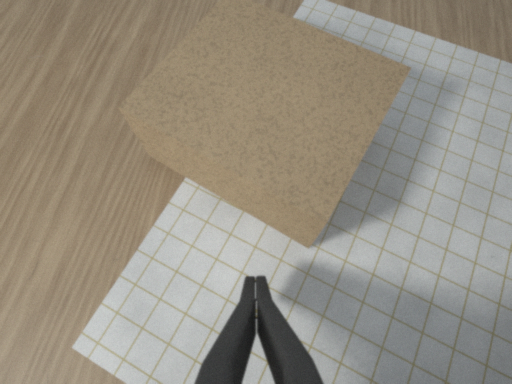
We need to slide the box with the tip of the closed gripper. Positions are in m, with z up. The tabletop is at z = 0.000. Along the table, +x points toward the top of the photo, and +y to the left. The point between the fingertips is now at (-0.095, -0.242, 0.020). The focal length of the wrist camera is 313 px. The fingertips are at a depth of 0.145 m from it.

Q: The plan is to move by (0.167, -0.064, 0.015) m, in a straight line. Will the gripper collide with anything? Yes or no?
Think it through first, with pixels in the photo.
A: Path of the gripper's tip: (255, 293) to (358, 10)
Height above the table: 0.020 m to 0.035 m
After 0.030 m, a finger hits the box at (286, 216).
Answer: Yes

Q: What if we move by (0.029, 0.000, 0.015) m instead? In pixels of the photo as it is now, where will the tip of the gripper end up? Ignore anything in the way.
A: (255, 223)

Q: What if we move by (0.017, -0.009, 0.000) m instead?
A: (274, 256)

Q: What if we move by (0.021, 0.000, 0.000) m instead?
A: (256, 249)
